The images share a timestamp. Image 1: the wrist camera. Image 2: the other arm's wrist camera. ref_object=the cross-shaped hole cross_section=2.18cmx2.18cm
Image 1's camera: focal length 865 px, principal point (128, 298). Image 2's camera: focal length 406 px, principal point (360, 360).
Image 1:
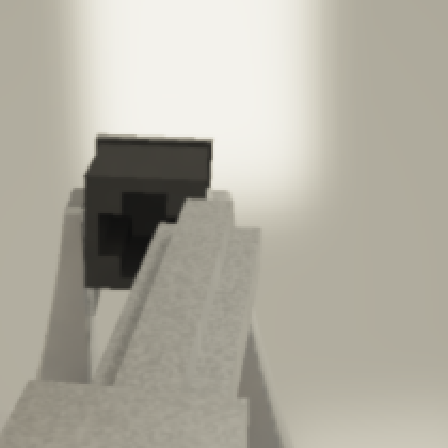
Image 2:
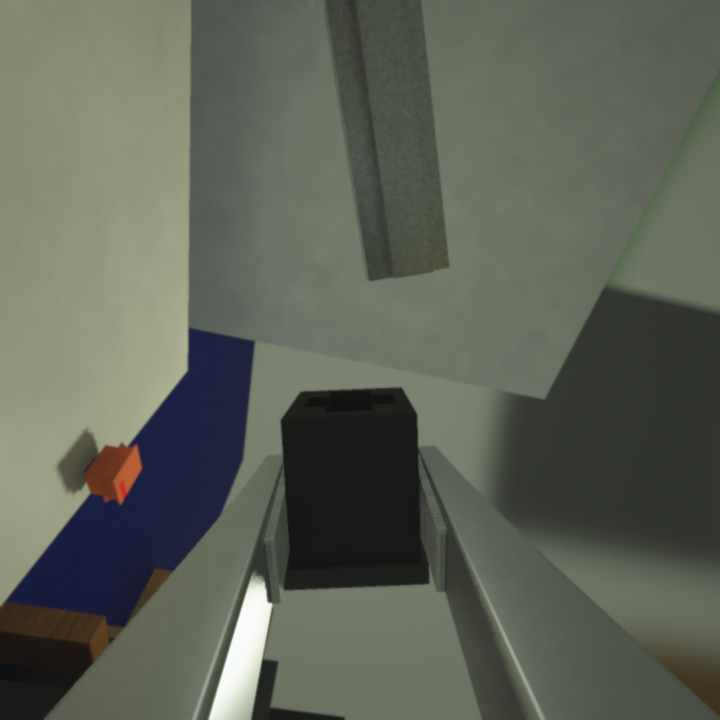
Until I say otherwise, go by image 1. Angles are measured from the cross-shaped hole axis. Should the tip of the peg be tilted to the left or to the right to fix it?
The tip should be tilted to the left.

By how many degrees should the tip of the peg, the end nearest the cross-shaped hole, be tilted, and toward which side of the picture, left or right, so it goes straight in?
6.3° to the left

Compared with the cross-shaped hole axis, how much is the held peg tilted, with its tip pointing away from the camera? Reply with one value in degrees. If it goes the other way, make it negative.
-8.0

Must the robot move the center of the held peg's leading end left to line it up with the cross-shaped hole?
yes

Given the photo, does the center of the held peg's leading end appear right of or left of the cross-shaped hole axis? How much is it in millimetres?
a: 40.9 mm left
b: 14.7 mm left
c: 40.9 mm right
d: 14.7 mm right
d

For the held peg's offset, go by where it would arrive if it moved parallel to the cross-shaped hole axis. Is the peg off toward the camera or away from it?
toward
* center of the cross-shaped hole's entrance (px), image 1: (143, 236)
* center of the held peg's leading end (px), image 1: (210, 246)
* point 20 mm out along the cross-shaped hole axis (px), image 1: (136, 267)
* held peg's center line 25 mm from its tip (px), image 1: (190, 310)
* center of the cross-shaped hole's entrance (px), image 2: (350, 400)
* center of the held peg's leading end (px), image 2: (406, 273)
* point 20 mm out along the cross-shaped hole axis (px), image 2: (346, 317)
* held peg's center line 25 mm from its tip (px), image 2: (392, 169)
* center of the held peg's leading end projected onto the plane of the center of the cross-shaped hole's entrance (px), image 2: (409, 390)
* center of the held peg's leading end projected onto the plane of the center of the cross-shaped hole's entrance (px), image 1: (211, 201)

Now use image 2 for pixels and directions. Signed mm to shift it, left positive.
15.1 mm

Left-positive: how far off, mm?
-15.1 mm
